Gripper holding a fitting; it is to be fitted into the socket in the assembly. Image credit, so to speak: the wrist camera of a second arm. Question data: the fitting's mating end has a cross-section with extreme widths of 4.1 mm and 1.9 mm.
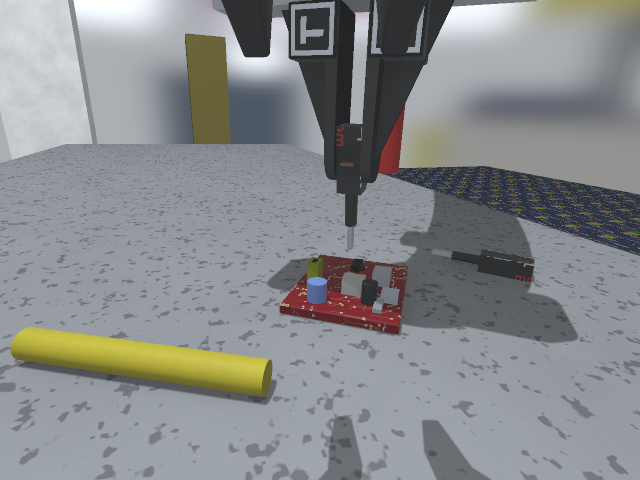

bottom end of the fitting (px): [350, 247]
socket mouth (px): [315, 260]
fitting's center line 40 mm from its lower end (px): [352, 151]
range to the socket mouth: 15.5 cm
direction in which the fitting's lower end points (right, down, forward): [0.01, 0.91, 0.41]
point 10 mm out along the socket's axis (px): [315, 238]
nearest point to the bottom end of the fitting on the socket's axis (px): [315, 245]
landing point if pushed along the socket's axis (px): [349, 263]
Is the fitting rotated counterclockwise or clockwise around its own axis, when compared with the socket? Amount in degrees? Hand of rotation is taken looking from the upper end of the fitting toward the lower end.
Unclear from this view: probably between 33° clockwise and 14° counterclockwise. A closer look or another angle would help.
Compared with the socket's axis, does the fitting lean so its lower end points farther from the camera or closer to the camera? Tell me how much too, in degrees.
farther, 5°
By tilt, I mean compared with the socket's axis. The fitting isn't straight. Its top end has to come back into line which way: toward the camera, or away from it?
away
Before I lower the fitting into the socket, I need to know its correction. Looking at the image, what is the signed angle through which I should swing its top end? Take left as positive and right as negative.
-2°
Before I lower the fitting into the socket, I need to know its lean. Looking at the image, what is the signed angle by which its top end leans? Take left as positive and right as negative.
2°
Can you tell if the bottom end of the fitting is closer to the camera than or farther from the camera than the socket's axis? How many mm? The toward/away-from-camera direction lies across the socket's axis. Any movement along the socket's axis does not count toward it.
closer, 1.6 mm
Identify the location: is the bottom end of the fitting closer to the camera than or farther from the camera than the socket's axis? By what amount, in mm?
closer, 1.6 mm
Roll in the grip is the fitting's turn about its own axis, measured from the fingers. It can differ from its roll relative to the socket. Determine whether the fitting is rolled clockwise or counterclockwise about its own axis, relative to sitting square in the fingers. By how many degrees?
Can't tell exactly from this view: somewhere between 23° clockwise and 24° counterclockwise. I'd look again from closer, or from another side.
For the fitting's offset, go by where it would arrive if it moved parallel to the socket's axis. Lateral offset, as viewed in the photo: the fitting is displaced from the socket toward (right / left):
Right
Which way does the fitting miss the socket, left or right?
right
